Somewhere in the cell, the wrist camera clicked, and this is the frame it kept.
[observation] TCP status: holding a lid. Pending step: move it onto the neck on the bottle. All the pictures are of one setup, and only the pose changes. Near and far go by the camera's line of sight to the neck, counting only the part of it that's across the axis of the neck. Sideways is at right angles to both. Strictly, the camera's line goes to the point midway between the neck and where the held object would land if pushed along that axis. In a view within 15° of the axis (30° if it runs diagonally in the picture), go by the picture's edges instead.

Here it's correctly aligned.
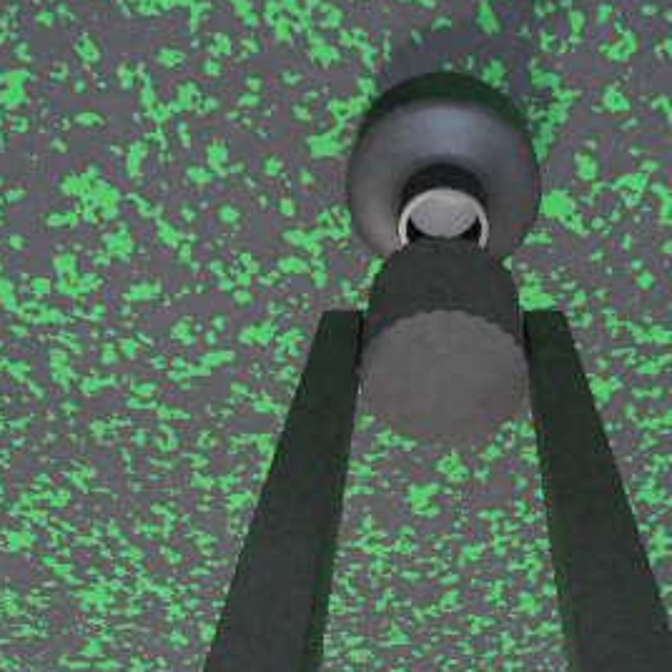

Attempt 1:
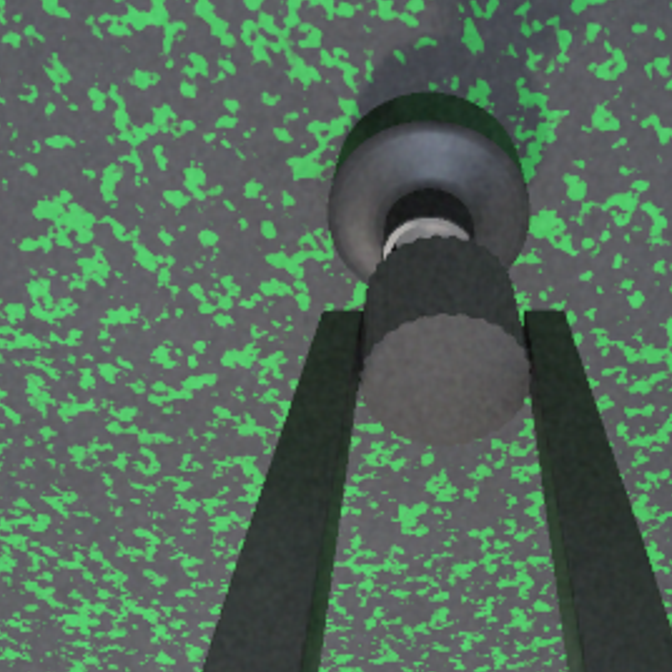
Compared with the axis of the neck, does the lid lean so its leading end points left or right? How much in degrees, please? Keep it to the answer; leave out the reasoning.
left, 2°
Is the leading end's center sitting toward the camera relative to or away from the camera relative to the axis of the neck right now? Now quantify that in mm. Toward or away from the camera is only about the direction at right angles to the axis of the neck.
toward, 3 mm
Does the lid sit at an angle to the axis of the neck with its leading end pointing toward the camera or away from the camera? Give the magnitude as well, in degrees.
toward, 1°

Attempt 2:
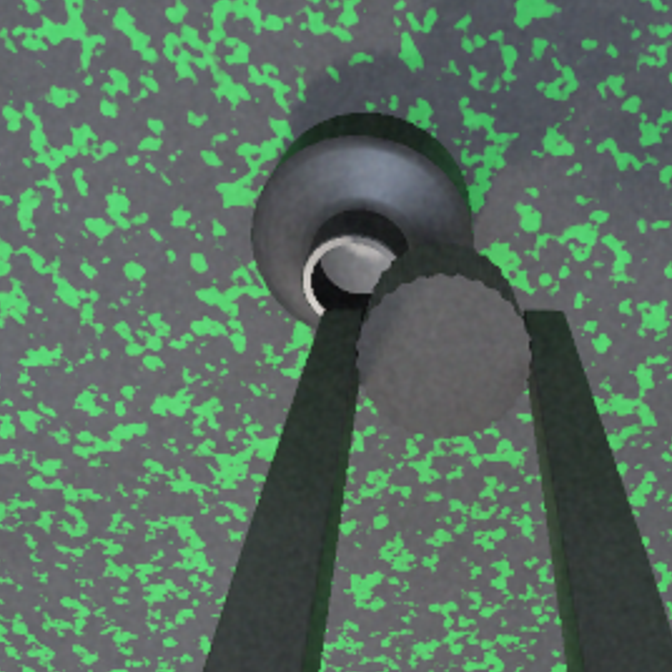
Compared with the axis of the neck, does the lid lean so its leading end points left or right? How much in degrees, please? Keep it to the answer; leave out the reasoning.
right, 1°
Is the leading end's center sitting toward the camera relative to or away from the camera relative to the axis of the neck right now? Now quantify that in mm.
away, 2 mm
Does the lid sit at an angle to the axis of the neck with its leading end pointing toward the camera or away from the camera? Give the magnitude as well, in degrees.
away, 11°

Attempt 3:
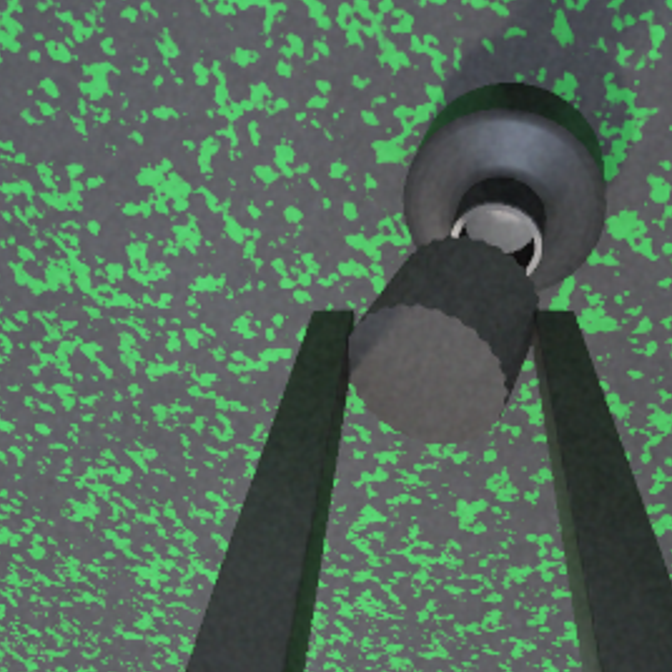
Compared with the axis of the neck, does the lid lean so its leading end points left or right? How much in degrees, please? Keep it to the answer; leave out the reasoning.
right, 10°

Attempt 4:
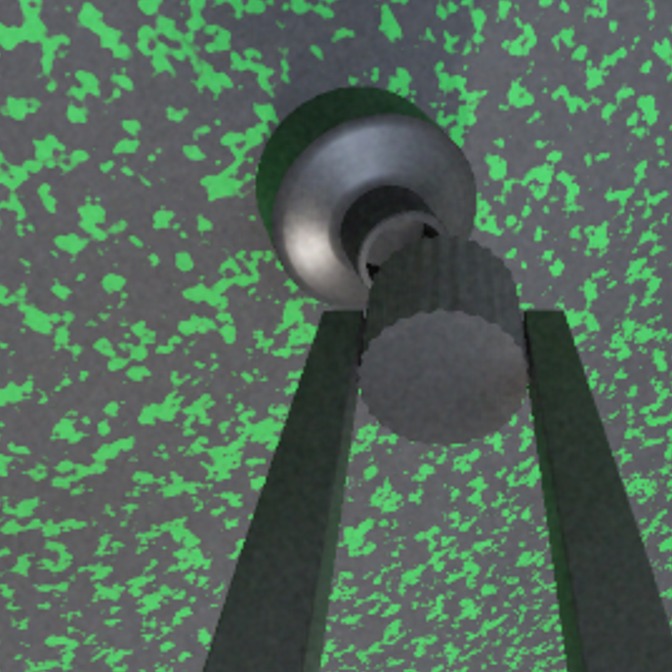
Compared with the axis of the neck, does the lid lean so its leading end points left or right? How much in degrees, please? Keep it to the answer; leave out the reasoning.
right, 18°
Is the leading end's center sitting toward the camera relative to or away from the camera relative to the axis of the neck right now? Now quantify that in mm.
away, 2 mm
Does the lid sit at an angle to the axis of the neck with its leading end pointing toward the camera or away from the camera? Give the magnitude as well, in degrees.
away, 11°

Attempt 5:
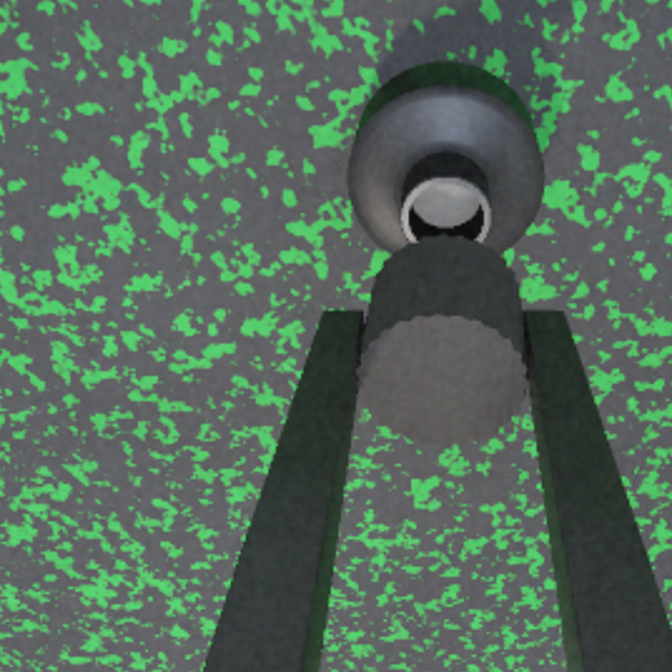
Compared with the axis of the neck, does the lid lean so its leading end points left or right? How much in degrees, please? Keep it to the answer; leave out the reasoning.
right, 2°
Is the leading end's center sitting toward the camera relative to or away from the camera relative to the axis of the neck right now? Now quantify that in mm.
away, 2 mm
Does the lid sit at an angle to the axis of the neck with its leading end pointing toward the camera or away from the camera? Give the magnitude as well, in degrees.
toward, 2°

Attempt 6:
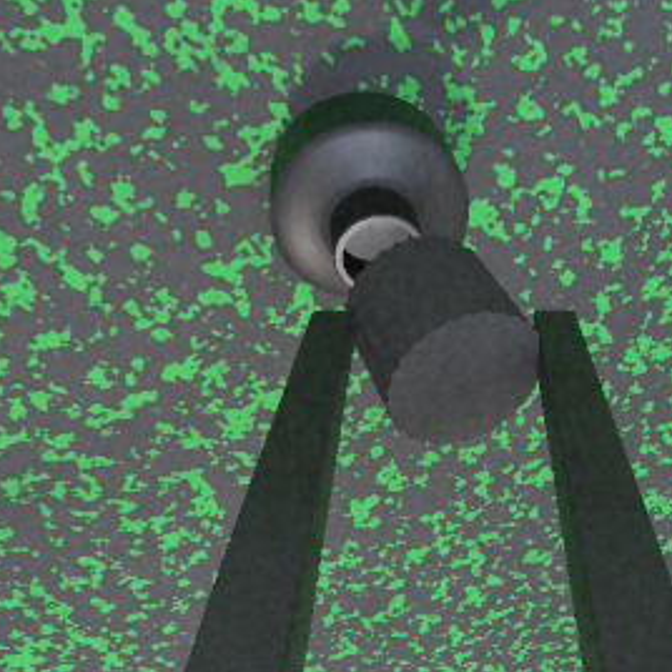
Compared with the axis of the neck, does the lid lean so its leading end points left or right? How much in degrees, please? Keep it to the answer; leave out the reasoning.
left, 11°
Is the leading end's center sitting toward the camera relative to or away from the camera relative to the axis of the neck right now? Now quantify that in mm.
toward, 4 mm
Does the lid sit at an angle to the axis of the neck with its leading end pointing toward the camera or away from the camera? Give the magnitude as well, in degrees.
toward, 4°

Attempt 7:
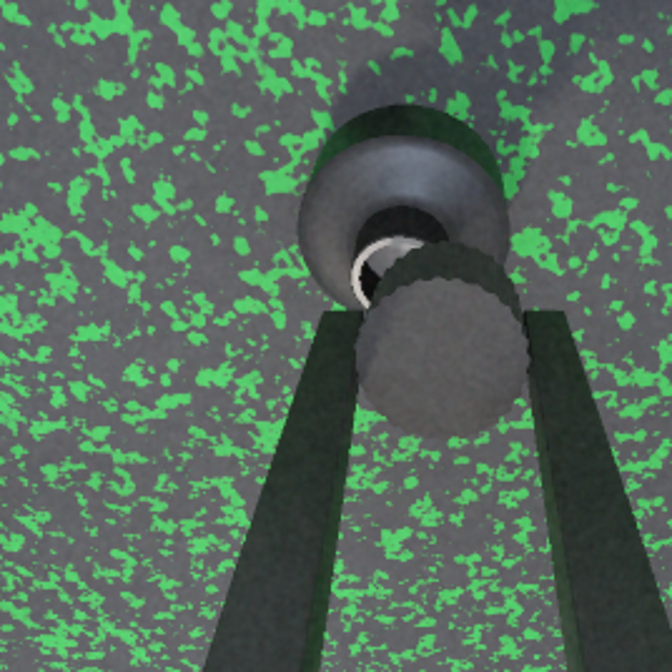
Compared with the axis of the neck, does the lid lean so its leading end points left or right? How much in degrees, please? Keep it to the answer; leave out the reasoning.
right, 3°
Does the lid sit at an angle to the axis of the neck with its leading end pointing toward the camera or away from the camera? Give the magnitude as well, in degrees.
away, 15°
